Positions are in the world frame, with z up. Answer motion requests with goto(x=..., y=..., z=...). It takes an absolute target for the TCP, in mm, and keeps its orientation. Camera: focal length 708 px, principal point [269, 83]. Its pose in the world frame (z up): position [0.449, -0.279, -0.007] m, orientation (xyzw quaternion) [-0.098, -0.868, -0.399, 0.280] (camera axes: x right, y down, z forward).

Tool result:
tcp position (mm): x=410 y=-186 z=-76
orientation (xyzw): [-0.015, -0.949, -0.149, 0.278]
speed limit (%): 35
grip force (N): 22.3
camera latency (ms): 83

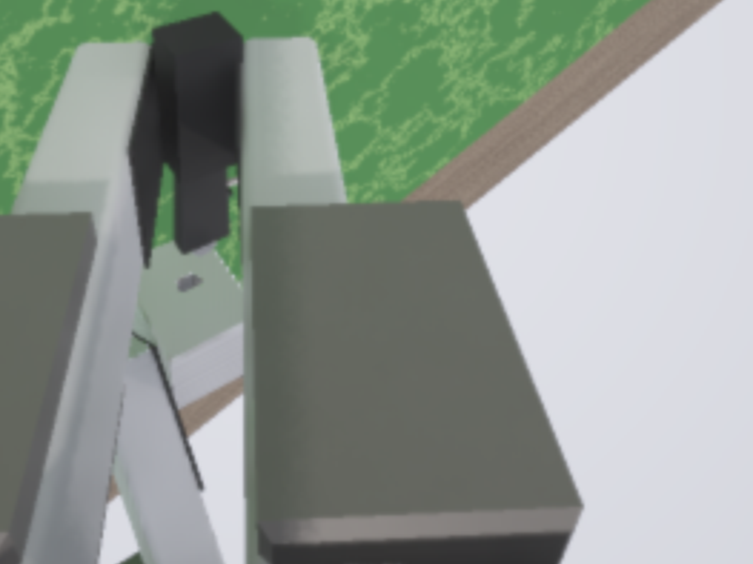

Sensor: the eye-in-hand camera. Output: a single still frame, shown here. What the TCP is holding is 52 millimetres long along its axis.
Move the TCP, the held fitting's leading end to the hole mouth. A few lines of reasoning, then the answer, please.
Now at x=410 y=-186 z=-76
Move by x=3 y=12 z=-1
x: 410 + 3 = 413
y: -186 + 12 = -174
z: -76 - 1 = -77
Answer: goto(x=413, y=-174, z=-77)
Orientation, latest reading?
[-0.015, -0.949, -0.149, 0.278]
